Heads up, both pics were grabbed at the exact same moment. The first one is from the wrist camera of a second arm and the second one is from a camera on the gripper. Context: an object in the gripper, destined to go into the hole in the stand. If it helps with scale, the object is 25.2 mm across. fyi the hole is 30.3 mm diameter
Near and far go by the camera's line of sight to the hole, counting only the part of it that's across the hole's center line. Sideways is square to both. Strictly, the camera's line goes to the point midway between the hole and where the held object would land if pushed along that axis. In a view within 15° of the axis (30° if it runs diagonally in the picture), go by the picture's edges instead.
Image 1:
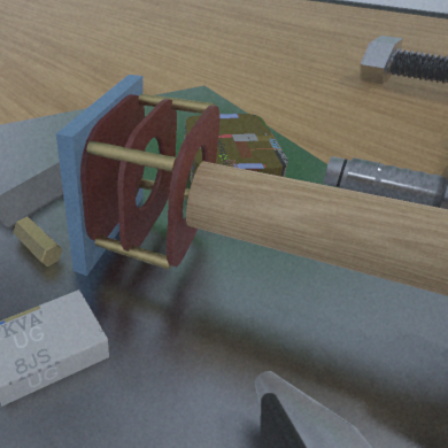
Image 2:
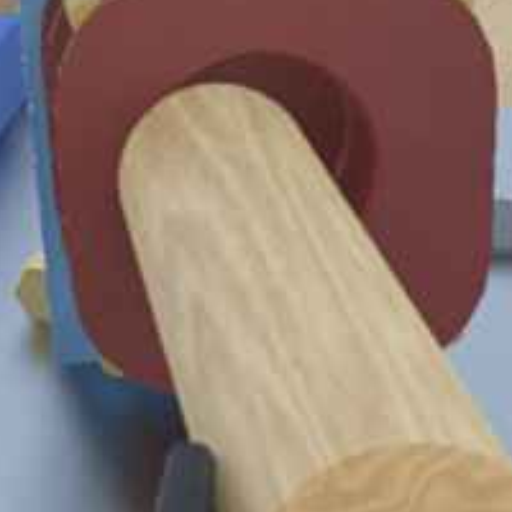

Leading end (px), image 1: (196, 193)
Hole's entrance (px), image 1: (196, 183)
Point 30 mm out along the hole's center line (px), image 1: (278, 202)
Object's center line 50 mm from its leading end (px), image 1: (348, 229)
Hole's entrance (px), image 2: (263, 173)
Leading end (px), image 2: (216, 180)
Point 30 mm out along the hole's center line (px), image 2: (305, 250)
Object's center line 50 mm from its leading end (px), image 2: (283, 326)
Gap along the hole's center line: 2.2 mm
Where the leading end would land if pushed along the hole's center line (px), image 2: (214, 175)
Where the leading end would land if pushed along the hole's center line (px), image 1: (190, 192)

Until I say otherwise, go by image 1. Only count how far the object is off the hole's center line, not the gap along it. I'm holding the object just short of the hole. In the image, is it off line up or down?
down

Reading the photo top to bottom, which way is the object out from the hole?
Toward the bottom

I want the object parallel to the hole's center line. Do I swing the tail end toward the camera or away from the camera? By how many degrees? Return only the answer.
0°

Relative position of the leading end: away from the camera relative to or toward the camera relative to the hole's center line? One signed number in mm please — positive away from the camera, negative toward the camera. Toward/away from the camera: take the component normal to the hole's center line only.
-5.4

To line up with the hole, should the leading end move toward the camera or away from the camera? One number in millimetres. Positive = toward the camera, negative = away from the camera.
-5.4
